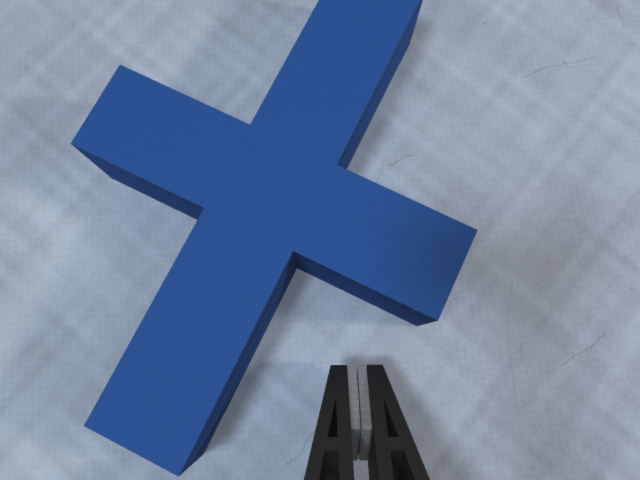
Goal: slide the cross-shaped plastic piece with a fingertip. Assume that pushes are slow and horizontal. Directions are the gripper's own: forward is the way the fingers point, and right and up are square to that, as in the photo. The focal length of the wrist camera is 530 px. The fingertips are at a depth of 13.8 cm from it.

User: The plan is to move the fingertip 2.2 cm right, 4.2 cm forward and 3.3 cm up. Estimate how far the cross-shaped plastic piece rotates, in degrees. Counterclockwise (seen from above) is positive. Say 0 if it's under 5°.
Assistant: 34

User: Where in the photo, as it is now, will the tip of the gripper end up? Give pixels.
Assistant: [430, 187]

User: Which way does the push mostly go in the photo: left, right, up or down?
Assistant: up

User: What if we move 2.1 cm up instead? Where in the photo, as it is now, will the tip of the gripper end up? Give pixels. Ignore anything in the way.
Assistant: [359, 330]

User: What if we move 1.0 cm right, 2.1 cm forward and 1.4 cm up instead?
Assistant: [389, 286]
